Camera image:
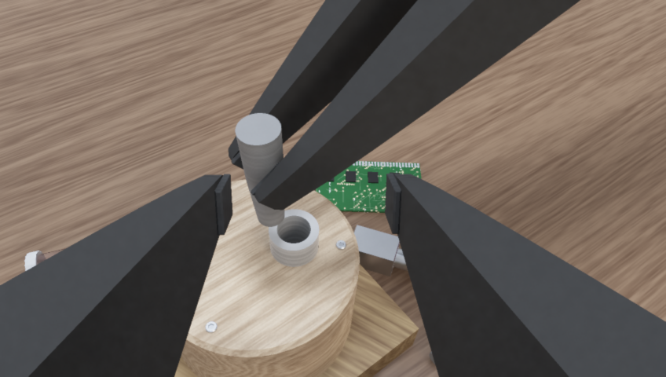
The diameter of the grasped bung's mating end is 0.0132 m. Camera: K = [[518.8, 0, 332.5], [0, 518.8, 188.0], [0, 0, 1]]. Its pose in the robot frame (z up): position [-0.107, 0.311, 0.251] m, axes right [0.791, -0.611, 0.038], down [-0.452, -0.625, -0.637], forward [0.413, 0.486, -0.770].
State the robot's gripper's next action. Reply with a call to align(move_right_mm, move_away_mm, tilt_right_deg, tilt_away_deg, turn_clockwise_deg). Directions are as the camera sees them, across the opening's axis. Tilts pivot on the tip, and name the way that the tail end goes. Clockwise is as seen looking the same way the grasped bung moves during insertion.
align(8.4, 4.0, 2, 0, 0)
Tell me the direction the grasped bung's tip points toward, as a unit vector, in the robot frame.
[0.03, -0.02, -1.00]
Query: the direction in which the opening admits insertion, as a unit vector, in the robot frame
[0.00, 0.00, -1.00]
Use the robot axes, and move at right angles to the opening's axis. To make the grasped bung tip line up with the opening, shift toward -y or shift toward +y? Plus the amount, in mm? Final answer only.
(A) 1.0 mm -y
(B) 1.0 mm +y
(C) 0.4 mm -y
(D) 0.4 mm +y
A
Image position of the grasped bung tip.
(271, 215)
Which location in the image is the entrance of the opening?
(293, 229)
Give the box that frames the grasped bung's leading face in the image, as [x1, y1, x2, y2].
[257, 204, 284, 226]
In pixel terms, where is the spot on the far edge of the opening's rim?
(292, 215)
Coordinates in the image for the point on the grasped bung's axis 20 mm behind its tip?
(266, 181)
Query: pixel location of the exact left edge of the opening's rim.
(276, 230)
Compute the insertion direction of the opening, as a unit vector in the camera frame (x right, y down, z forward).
[-0.04, 0.64, 0.77]
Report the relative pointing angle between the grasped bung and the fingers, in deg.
55°
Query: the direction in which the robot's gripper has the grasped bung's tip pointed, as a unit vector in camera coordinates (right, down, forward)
[0.00, 0.63, 0.77]
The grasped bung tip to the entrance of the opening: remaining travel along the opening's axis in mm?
15.4 mm
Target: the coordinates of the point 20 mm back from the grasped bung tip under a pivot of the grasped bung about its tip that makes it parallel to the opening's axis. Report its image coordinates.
(268, 180)
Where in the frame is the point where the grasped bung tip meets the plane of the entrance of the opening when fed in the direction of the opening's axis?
(273, 238)
